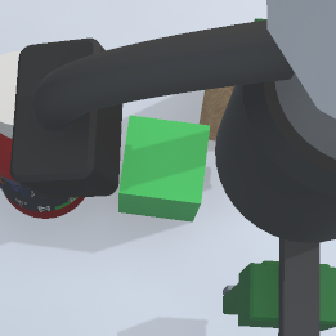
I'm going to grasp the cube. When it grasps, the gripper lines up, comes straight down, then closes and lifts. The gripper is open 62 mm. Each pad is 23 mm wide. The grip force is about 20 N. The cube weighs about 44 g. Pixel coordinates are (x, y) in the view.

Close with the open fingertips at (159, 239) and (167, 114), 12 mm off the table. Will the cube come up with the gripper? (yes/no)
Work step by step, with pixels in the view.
Way in: clear.
The fingers overlap it by 24 mm from their tips.
Width at the pads: 37 mm
Once gripped, the pads press on it head-on.
Weight: about 44 g
Center of mass: (162, 170), 1 mm horizontally from the middle of where it's gripped
The pads can hold that.
Answer: yes
